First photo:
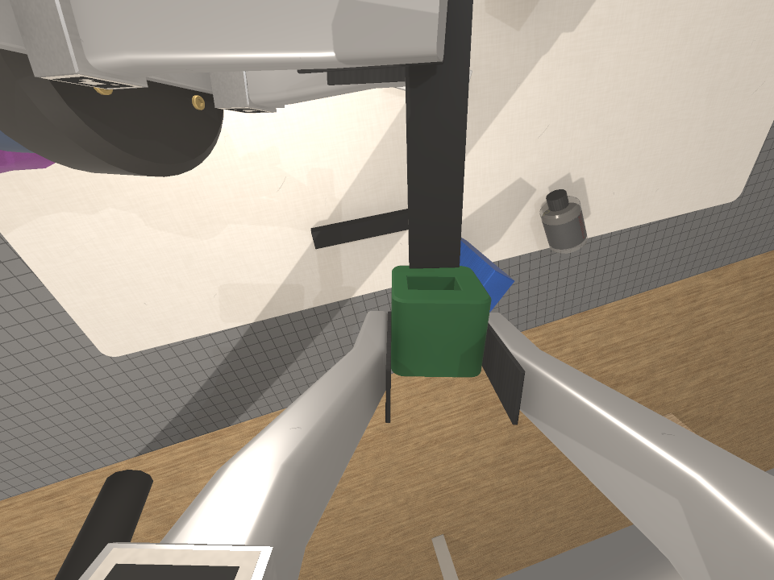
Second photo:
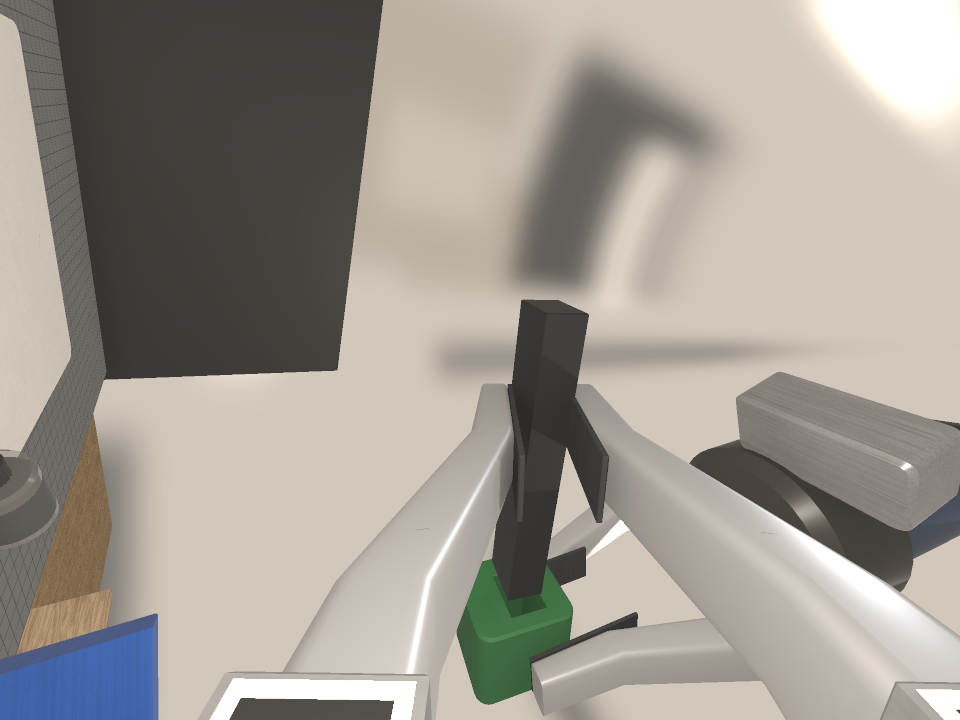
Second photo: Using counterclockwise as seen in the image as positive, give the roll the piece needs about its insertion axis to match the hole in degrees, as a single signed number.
2

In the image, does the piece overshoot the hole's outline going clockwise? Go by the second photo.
Yes.

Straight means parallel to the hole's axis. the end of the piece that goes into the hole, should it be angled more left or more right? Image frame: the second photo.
right

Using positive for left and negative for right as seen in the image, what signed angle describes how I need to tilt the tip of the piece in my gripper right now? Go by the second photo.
-3°

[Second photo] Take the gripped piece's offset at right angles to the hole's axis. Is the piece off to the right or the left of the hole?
It's off to the left.

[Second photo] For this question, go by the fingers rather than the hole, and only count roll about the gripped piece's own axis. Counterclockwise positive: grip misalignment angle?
+17°

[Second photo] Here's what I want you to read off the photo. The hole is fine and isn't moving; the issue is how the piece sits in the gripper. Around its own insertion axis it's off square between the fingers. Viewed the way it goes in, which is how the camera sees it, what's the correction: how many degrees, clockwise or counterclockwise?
17 degrees clockwise

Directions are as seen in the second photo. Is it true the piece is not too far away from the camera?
Yes

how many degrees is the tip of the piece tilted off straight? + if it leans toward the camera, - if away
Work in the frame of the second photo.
-2°
